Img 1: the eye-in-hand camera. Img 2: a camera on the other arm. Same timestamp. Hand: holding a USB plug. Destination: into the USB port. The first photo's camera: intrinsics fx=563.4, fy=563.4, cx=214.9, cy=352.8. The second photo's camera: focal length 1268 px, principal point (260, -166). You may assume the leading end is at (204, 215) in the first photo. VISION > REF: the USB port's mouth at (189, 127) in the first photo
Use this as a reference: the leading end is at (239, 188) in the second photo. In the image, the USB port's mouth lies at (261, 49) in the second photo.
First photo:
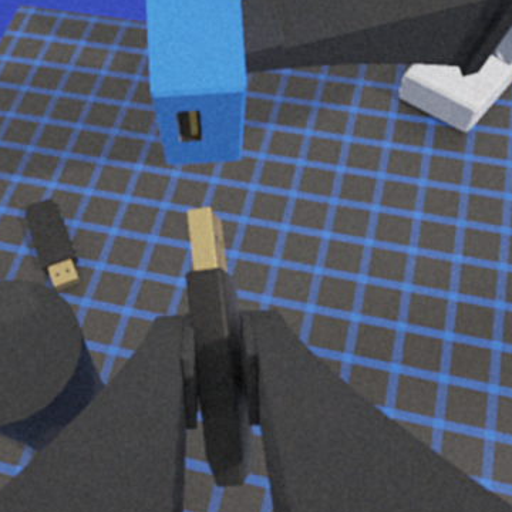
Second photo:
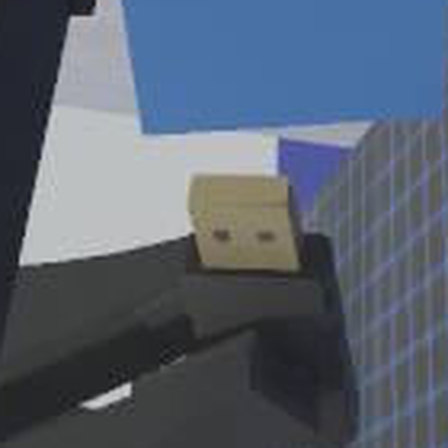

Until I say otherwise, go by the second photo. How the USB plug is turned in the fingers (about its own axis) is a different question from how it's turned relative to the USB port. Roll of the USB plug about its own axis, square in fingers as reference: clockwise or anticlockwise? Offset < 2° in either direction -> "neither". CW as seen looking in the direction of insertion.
anticlockwise
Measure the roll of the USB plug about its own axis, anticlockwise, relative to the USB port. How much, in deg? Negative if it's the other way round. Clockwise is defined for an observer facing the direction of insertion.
11
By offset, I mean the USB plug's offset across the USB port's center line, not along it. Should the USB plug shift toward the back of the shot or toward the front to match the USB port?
Toward the back
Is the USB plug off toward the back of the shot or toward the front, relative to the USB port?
Toward the front
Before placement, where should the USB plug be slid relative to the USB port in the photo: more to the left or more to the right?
It should be slid more to the right.
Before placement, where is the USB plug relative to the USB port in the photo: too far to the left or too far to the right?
It's too far to the left.
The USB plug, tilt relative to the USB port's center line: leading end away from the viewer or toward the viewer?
away
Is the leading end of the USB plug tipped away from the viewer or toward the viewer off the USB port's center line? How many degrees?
away, 3°
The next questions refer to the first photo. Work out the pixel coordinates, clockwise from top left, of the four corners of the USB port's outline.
(174, 111), (200, 110), (202, 141), (179, 142)
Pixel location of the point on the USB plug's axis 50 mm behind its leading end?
(233, 466)
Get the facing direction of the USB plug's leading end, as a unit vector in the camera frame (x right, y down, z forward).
[-0.11, -0.99, 0.02]
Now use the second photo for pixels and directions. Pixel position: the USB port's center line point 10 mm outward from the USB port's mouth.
(265, 111)
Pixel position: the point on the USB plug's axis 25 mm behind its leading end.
(269, 319)
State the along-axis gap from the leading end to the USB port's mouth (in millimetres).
21 mm
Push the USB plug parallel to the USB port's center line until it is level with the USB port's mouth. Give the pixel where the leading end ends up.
(228, 66)
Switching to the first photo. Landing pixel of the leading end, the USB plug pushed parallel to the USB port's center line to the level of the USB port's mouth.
(198, 117)
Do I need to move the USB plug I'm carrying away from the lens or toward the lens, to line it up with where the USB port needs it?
I need to move it away from the lens.
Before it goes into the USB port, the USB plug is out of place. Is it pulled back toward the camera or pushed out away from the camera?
Pulled back
